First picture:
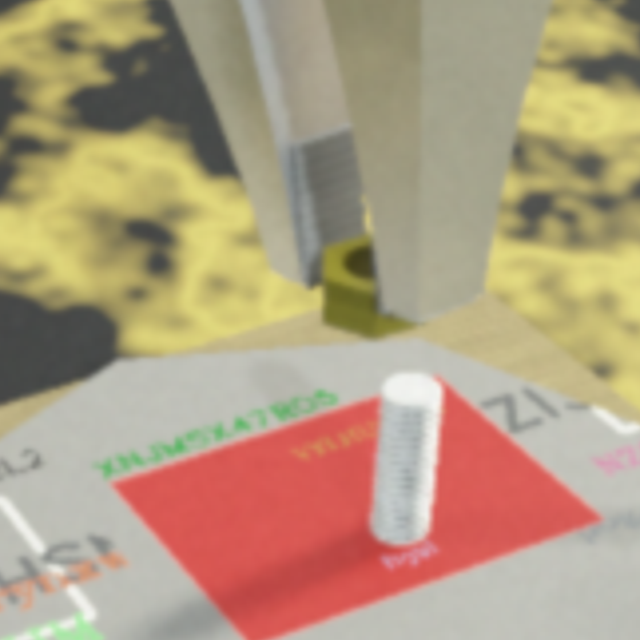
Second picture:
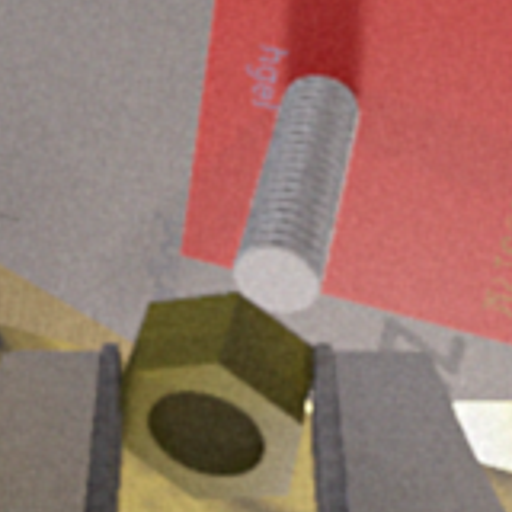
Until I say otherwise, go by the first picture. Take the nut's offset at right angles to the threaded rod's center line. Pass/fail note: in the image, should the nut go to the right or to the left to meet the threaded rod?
To the right
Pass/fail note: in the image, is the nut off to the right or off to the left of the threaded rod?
Off to the left
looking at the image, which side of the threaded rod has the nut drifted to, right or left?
left
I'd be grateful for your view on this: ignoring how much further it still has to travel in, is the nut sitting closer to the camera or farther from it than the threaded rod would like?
closer
